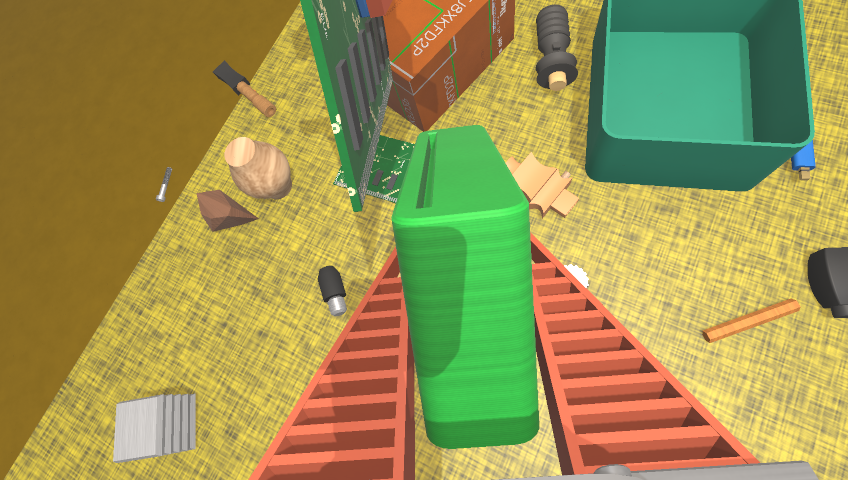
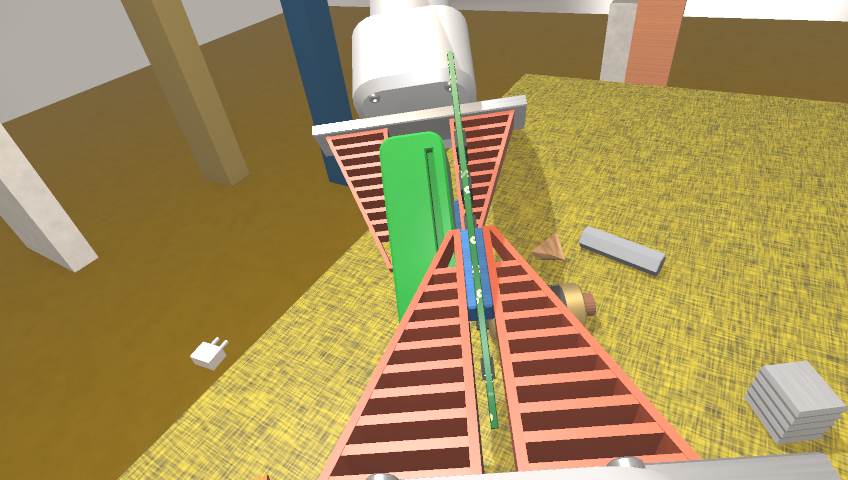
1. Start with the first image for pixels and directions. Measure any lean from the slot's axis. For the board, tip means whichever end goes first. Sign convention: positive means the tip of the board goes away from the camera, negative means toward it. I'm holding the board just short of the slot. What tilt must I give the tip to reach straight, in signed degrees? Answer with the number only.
-13
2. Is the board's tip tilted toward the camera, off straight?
No.
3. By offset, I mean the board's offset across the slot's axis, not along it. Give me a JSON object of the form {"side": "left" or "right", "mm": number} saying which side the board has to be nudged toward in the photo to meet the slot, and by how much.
{"side": "right", "mm": 12.0}
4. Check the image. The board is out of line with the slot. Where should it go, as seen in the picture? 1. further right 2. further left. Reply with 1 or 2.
1
